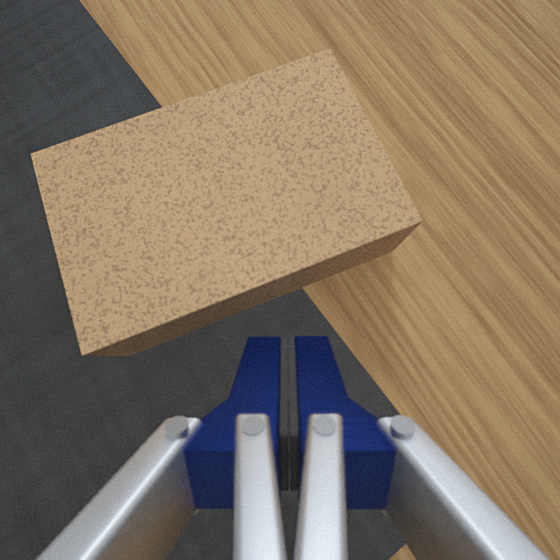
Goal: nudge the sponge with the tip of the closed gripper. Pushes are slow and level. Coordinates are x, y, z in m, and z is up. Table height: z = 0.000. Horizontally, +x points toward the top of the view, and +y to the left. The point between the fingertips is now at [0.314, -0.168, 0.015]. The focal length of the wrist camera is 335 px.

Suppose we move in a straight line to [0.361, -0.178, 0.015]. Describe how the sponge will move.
It slides, and turns counterclockwise by about 25° (seen from above).

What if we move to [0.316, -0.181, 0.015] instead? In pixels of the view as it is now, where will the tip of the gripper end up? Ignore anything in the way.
[330, 355]

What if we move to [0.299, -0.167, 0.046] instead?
[285, 438]
